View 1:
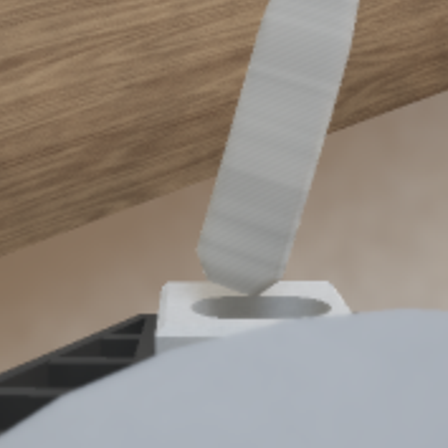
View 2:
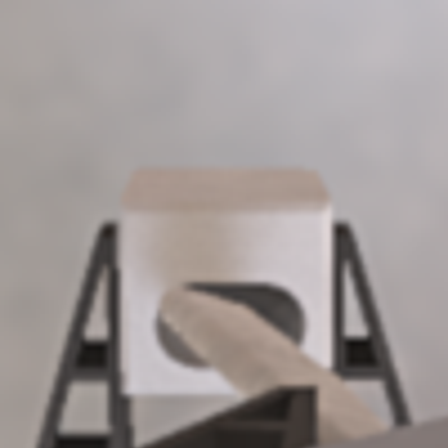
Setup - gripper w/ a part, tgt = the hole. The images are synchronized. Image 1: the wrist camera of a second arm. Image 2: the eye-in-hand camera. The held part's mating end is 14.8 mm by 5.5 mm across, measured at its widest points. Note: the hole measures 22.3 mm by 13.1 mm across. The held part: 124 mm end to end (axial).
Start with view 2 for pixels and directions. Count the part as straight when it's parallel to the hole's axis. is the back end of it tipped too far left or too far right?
right
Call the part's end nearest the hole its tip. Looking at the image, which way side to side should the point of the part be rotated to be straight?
Right
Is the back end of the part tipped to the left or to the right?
right
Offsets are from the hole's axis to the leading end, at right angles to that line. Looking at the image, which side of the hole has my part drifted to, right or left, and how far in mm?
Left, 4 mm
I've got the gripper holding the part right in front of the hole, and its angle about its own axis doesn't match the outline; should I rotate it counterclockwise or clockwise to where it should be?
Rotate it 21° counterclockwise.
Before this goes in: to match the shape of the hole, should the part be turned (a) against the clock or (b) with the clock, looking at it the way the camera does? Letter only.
a
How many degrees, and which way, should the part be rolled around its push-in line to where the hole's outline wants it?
21° counterclockwise.
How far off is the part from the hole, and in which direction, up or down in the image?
3 mm up
